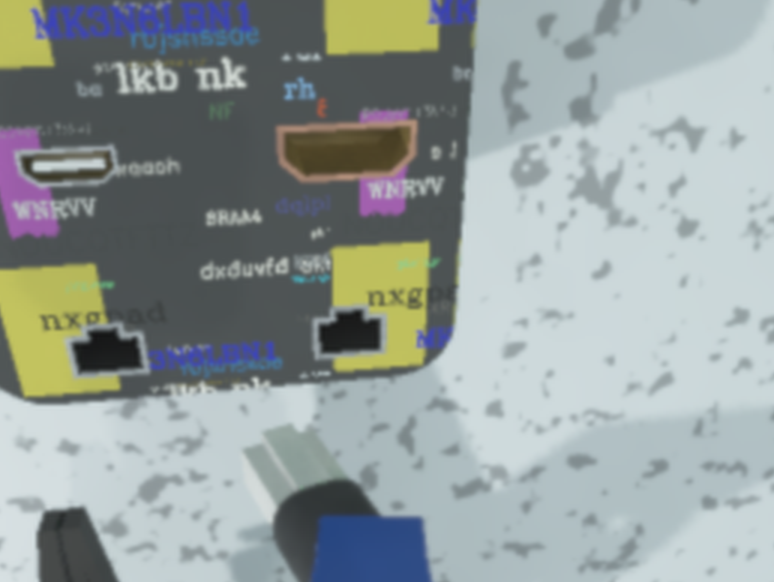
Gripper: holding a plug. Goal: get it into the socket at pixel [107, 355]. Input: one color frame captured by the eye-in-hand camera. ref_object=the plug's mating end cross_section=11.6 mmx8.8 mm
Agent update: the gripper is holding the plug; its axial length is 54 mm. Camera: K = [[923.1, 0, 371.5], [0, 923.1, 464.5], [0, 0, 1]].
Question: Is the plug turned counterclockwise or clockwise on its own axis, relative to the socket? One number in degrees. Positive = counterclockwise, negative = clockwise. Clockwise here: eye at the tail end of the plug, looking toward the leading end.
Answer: 0
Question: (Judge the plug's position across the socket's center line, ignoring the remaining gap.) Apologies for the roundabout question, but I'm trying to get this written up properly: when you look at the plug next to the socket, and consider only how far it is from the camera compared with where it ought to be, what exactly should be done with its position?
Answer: Move it farther from the camera
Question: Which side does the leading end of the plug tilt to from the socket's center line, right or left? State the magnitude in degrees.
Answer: 17 degrees left
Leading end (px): (278, 454)
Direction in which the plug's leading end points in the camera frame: [-0.44, -0.57, 0.69]
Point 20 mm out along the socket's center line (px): (100, 418)
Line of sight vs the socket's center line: 33 degrees
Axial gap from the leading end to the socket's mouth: 40.5 mm
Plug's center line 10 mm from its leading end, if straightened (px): (283, 497)
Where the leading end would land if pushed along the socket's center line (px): (262, 321)
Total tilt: 18 degrees
